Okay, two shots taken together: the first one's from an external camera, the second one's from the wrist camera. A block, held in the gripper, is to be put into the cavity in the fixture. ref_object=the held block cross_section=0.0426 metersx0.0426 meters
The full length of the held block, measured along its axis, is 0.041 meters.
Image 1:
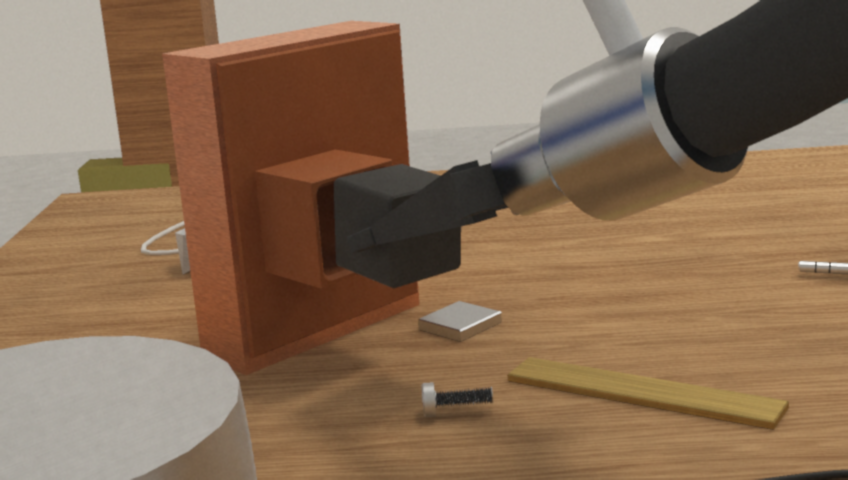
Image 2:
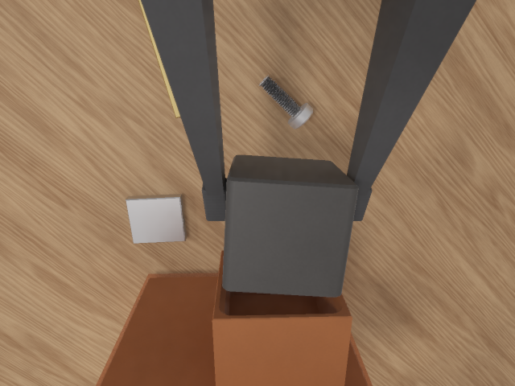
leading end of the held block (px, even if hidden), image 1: [369, 214]
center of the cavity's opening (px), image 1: [357, 222]
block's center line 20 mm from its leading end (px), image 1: [397, 223]
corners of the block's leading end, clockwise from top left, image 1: [334, 180], [402, 164], [403, 246], [336, 264]
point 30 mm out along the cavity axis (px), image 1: [400, 233]
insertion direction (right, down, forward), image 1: [-0.70, -0.16, 0.69]
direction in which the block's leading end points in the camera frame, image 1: [-0.66, -0.23, 0.72]
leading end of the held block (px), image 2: [278, 266]
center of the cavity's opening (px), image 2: [276, 278]
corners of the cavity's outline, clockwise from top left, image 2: [228, 253], [316, 252], [339, 309], [223, 312]
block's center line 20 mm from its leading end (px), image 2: [282, 220]
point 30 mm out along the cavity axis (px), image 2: [278, 214]
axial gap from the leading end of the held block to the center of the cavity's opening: 9.6 mm
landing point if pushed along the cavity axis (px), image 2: [277, 286]
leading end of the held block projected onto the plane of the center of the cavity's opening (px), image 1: [356, 211]

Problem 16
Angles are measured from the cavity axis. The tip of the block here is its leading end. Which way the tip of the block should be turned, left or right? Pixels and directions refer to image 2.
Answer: It should be turned to the right.

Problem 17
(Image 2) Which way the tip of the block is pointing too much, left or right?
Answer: It points too much to the left.

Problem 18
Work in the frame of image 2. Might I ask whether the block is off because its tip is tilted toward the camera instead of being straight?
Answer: Yes

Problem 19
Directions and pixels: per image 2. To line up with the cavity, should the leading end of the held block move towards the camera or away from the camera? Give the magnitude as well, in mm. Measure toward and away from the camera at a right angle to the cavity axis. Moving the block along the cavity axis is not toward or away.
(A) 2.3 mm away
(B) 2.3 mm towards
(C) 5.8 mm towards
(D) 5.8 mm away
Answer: D

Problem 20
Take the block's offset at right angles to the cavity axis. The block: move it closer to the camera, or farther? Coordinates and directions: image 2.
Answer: Farther

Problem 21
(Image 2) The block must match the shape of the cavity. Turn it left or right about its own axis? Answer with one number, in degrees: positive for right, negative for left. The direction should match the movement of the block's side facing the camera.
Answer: 2
